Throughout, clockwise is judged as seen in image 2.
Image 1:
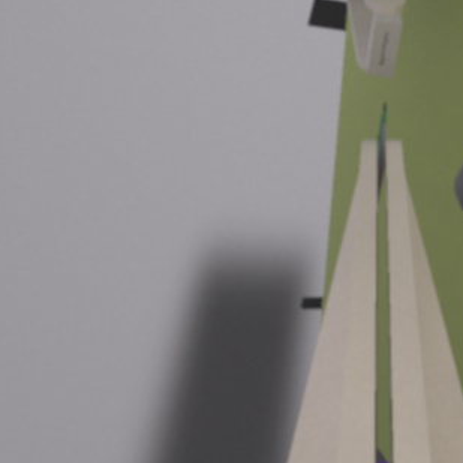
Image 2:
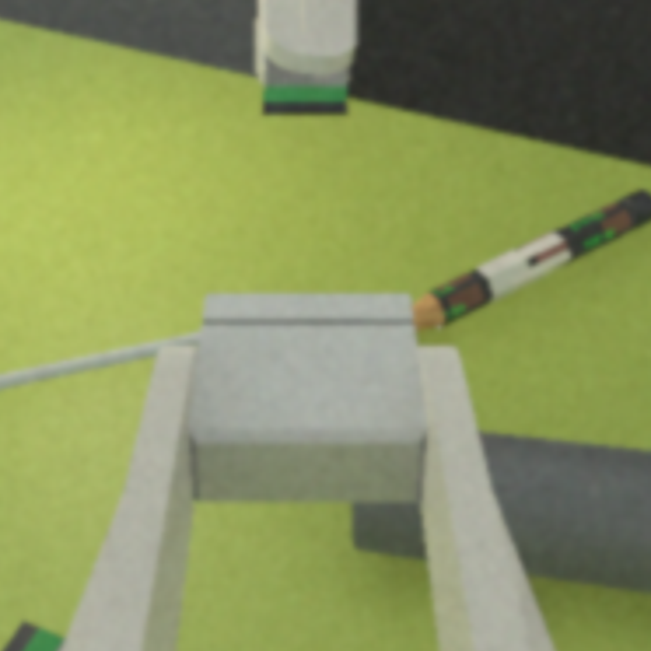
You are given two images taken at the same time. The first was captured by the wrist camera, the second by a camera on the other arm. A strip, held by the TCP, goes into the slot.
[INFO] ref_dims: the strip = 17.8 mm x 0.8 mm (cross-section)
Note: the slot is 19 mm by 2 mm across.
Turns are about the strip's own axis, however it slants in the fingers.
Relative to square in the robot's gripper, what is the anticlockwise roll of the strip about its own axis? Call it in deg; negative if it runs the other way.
+9.0
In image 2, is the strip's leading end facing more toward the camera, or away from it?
toward
